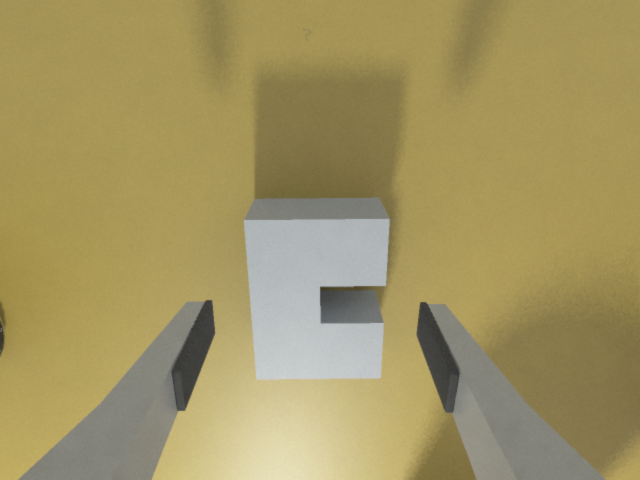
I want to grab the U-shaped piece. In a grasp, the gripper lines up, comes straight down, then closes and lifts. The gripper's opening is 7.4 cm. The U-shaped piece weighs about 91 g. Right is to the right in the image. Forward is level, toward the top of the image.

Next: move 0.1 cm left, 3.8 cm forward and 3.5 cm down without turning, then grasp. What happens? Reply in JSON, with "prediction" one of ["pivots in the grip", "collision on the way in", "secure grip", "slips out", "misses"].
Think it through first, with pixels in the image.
Open fingertips: [222, 190] and [404, 192]
Their height above the table: 1.1 cm
Way in: clear.
The fingers overlap it by 1.7 cm from their tips.
They meet a corner or a slope.
That's too steep for friction to hold.
Answer: {"prediction": "slips out"}

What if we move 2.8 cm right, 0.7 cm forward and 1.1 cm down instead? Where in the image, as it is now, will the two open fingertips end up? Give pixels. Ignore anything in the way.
[293, 284] and [486, 286]

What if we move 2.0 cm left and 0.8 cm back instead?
[161, 335] and [361, 337]

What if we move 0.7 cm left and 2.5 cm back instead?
[201, 372] and [394, 373]

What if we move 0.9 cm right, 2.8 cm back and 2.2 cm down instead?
[251, 344] and [421, 346]
